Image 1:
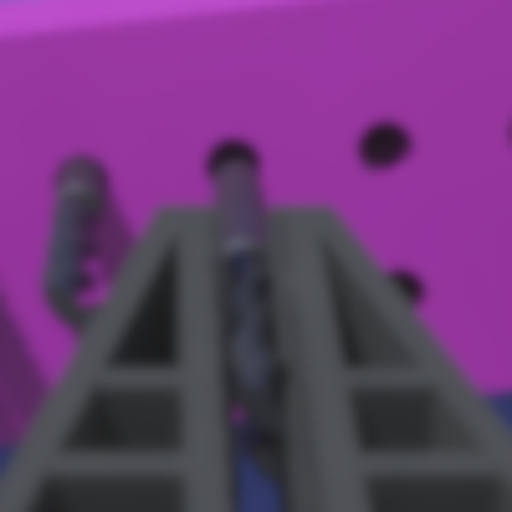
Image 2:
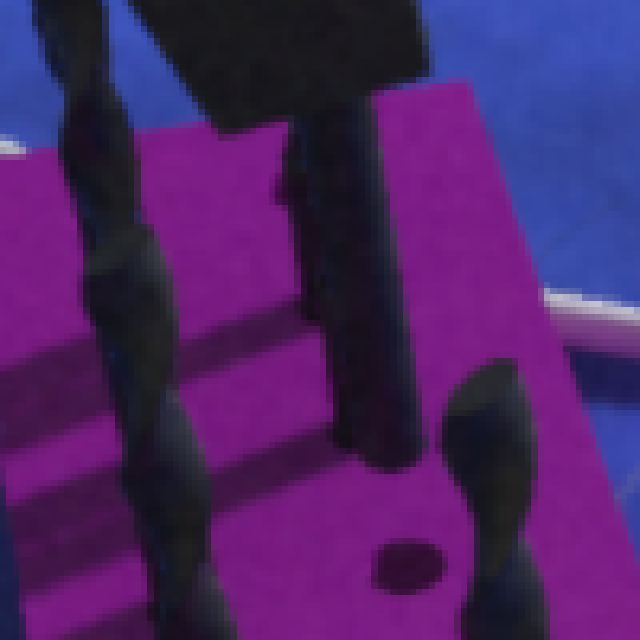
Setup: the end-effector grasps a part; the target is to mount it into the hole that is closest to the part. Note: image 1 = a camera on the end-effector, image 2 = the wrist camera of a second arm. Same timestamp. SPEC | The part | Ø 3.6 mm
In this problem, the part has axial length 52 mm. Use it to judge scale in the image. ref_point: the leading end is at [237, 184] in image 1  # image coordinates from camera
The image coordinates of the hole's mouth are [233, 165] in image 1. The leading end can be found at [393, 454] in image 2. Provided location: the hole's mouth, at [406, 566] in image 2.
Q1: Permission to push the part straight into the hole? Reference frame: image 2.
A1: Yes. It's lined up and straight, so slide it straight in.
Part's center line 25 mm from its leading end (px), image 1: [247, 276]
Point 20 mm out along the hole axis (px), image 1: [242, 222]
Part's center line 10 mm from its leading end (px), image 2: [366, 291]
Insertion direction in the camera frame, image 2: [0.03, 0.66, 0.75]
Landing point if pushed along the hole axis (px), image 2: [407, 567]
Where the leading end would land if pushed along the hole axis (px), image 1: [234, 164]
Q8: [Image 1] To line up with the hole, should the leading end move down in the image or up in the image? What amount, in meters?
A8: Down, 0.0001 m
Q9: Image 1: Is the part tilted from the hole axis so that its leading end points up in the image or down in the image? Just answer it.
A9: Up
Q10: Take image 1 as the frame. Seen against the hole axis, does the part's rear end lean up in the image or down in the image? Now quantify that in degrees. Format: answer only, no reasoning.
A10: Down, 2 degrees
